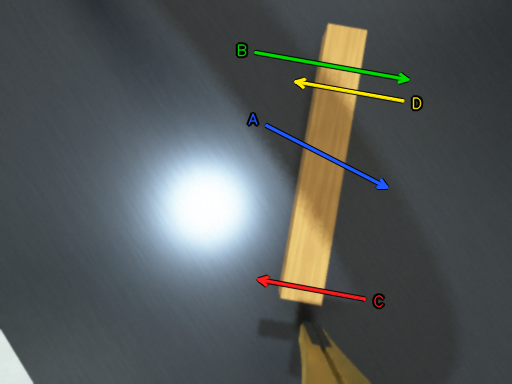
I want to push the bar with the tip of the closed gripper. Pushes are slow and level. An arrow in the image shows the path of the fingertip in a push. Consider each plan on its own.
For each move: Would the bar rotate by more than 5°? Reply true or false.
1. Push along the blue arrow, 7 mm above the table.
true
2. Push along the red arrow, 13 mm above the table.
true
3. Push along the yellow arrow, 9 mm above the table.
true
